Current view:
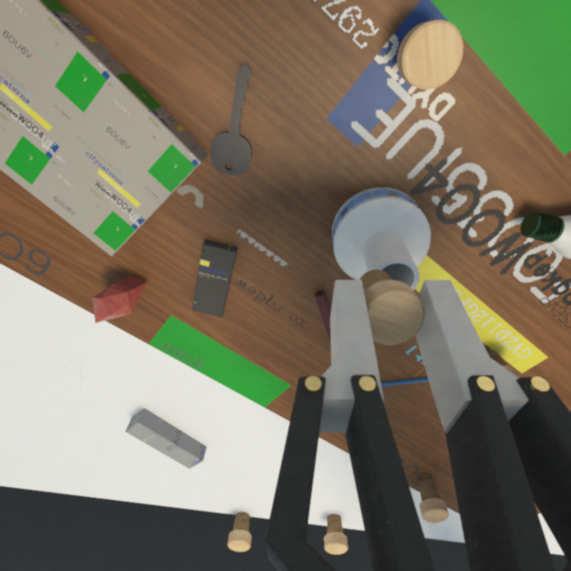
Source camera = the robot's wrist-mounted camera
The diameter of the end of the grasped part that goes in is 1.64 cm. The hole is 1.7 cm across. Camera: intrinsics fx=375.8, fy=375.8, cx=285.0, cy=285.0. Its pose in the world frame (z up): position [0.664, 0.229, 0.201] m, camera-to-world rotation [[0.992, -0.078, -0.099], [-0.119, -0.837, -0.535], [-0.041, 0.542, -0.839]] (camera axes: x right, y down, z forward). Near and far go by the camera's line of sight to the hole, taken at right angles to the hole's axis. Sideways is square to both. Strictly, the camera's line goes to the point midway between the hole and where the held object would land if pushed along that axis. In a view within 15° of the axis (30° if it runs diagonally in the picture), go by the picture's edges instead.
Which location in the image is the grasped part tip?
(374, 284)

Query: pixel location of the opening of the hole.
(395, 279)

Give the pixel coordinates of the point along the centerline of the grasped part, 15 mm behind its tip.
(383, 301)

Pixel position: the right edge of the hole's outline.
(413, 273)

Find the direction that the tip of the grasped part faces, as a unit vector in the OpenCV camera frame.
[-0.03, -0.43, 0.90]

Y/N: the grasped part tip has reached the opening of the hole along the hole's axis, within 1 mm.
No

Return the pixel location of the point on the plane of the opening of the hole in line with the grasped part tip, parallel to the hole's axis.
(371, 273)

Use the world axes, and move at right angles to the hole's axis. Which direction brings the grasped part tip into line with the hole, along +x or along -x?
+x

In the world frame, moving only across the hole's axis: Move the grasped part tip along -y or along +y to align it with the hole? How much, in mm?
4.1 mm -y

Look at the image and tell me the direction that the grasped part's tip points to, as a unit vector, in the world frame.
[-0.08, -0.12, -0.99]

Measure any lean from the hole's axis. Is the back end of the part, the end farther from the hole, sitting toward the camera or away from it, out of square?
Toward the camera

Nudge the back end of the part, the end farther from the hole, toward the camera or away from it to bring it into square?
Away from it

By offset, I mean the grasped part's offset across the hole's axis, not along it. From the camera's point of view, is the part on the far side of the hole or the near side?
The near side

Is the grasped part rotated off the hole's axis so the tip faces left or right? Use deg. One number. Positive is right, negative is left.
-6.5

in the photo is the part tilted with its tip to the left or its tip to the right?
left

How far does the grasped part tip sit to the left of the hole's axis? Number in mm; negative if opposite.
+9.3

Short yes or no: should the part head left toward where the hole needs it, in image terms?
No

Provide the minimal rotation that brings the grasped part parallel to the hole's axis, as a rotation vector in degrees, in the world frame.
[7, -5, 0]
